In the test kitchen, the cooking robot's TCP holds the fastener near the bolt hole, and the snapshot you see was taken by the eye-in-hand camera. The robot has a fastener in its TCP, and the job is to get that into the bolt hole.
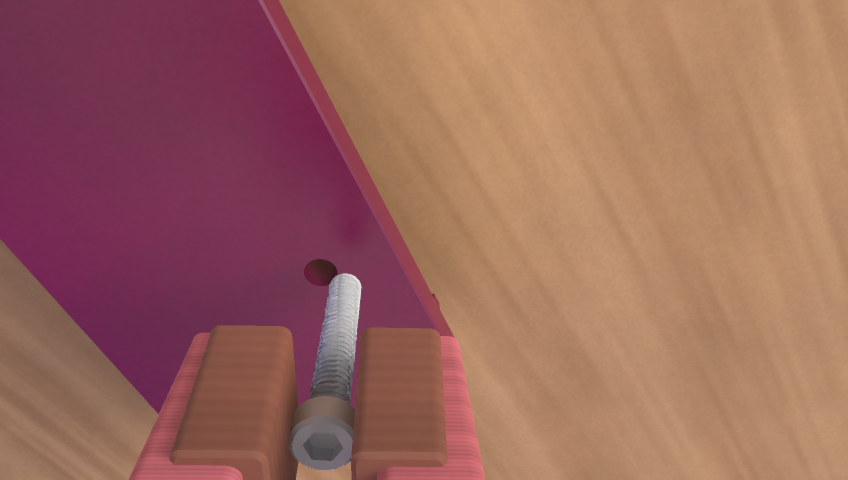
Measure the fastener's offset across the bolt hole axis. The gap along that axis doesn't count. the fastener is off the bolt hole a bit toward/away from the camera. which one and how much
toward, 3.3 mm
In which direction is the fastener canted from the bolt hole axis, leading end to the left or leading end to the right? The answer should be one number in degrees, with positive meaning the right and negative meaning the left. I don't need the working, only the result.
1.0
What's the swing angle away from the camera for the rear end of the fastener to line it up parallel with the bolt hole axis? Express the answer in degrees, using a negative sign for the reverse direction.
8.2
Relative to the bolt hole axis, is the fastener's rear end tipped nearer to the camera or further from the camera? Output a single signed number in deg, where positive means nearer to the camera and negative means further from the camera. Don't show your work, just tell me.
8.2
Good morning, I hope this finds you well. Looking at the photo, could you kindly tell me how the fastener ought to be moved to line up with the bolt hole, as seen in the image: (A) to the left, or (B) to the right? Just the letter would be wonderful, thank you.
A
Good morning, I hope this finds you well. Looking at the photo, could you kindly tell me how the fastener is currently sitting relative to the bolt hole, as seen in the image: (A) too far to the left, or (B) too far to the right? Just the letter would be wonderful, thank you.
B
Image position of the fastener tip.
(345, 286)
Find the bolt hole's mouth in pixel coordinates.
(320, 272)
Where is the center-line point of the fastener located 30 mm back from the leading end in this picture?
(328, 411)
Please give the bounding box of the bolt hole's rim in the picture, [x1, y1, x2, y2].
[303, 259, 337, 286]
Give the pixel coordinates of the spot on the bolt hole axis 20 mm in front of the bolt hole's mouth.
(307, 356)
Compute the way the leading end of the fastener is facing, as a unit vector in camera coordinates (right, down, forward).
[-0.03, -0.44, 0.90]
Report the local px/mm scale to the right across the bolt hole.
6.1
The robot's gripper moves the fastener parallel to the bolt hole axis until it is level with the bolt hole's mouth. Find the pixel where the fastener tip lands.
(348, 259)
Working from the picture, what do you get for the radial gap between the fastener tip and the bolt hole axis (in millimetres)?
5.4 mm
